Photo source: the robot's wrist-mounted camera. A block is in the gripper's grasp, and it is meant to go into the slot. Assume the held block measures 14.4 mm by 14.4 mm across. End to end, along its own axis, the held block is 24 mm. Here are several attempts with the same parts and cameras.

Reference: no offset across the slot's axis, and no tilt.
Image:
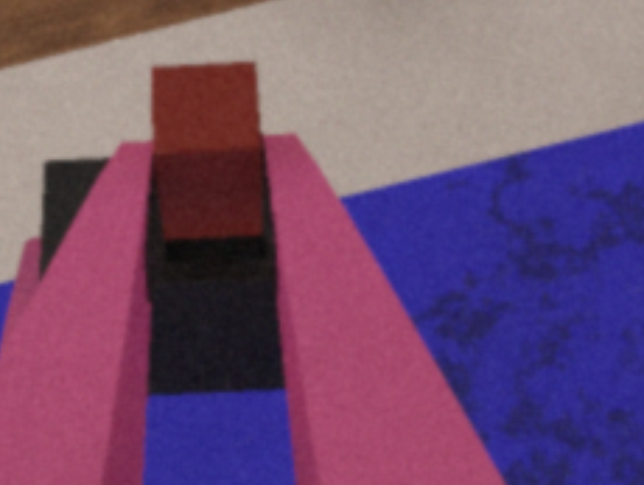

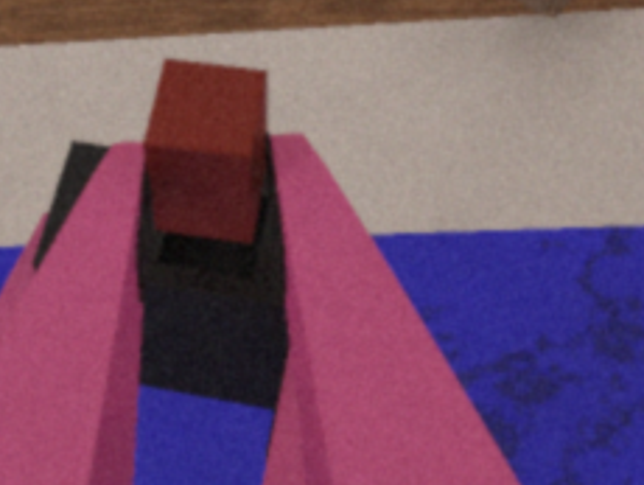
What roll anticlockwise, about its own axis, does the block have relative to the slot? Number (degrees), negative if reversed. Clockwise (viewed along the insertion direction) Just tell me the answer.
+2

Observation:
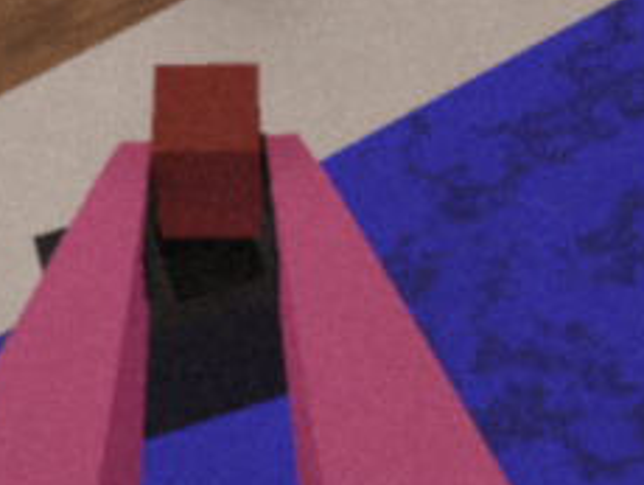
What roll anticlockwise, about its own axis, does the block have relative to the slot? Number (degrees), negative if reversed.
-18

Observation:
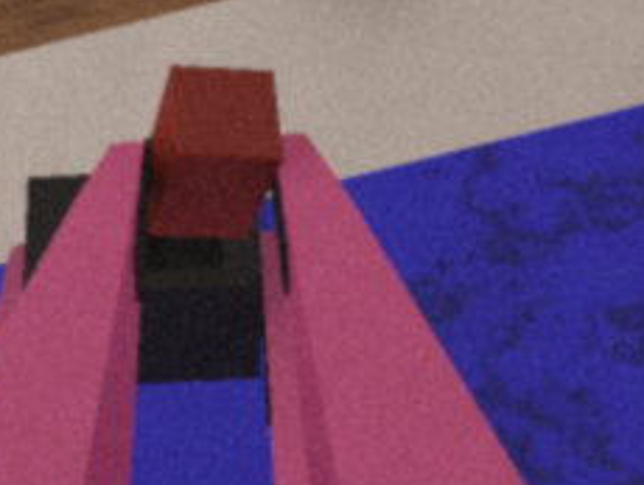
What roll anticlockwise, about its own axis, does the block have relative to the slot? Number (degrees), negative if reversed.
+2

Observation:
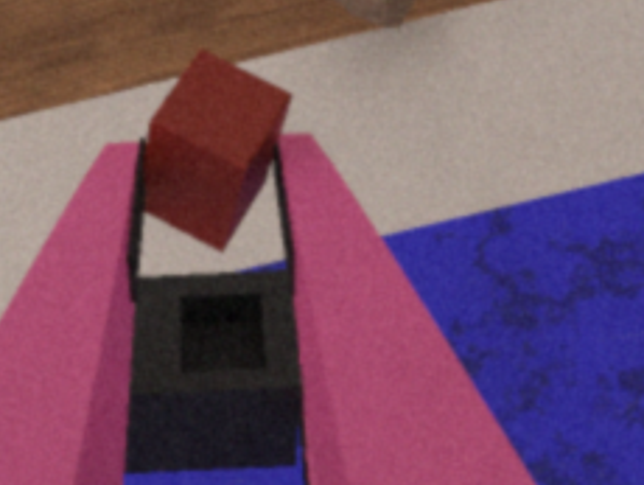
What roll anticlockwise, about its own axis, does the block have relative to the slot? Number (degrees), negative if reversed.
-30

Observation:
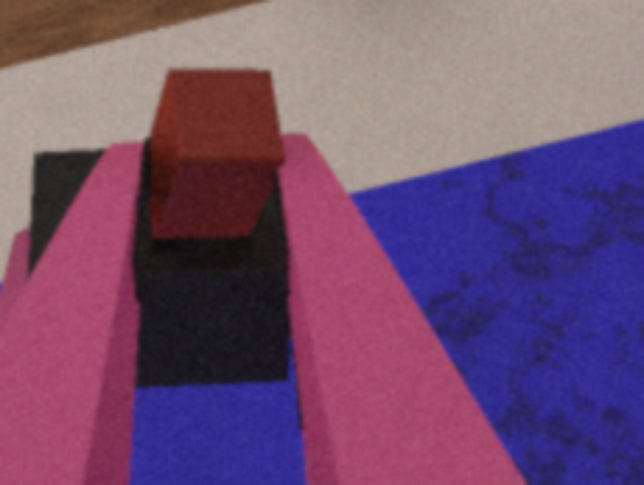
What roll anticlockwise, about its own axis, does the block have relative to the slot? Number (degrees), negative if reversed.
+5

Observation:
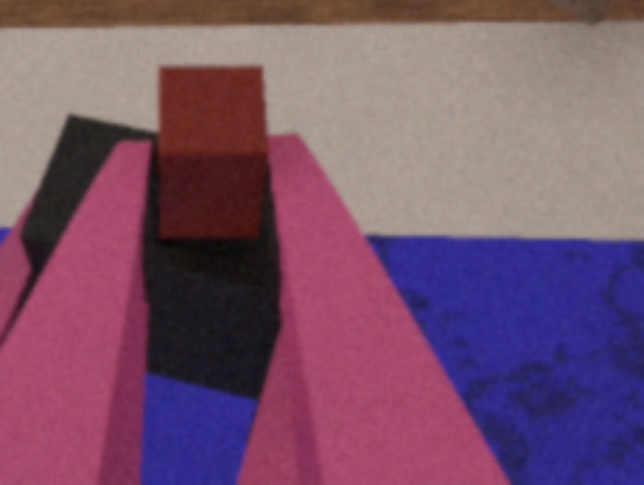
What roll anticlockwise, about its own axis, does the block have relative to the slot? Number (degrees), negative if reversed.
+18

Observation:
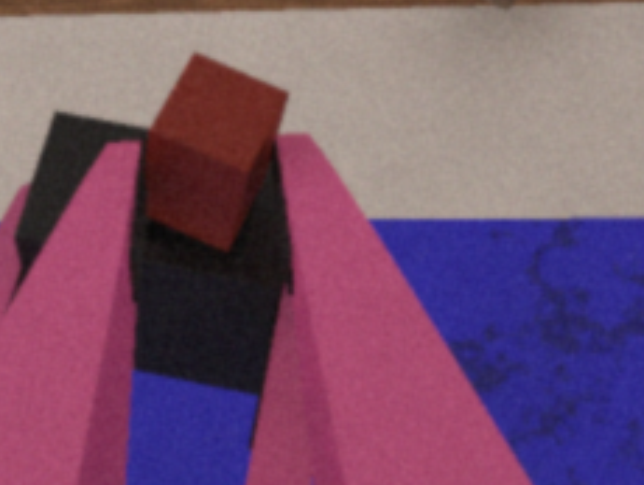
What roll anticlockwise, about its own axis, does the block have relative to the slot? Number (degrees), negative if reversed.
-13
